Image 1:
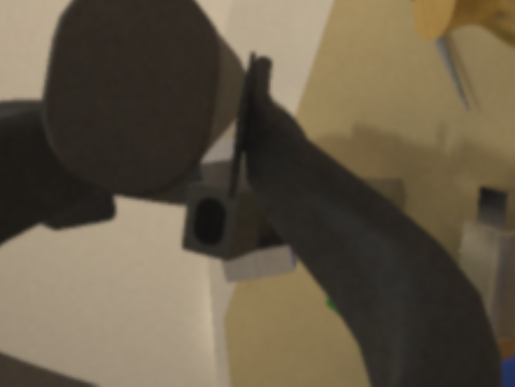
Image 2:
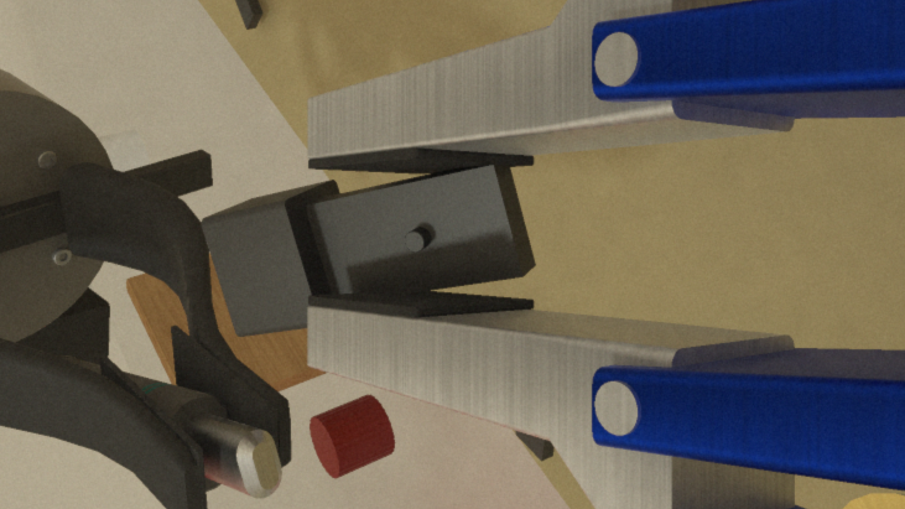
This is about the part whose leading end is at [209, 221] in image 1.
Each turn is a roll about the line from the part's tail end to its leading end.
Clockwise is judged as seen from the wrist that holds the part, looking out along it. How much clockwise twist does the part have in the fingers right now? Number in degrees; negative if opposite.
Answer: -16
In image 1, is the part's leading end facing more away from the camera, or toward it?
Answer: Toward
